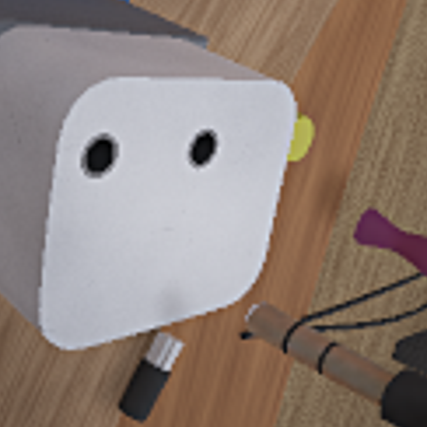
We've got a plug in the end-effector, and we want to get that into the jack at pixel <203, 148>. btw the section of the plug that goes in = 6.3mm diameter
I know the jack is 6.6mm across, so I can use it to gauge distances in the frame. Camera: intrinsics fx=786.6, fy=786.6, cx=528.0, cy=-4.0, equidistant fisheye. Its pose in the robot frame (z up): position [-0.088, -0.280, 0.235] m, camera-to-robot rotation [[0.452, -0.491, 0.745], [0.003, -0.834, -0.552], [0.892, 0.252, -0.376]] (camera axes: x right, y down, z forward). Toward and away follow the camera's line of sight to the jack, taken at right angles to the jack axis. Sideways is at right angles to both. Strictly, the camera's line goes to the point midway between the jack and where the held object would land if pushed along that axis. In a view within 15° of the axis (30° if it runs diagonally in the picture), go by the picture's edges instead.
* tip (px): [255, 315]
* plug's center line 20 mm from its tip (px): [345, 367]
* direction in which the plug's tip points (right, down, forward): [-0.89, -0.25, 0.38]
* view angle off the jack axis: 50°
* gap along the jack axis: 28.8 mm
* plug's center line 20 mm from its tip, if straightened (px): [345, 367]
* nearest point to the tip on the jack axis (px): [312, 205]
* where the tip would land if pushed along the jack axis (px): [149, 246]
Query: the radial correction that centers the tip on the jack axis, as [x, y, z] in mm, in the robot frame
[20.2, 10.1, 0.0]
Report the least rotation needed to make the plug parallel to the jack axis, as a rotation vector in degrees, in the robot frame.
[0, 0, 0]
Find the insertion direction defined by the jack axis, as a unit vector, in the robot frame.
[0.00, 0.00, -1.00]
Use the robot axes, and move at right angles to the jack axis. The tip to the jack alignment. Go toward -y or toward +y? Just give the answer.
+y
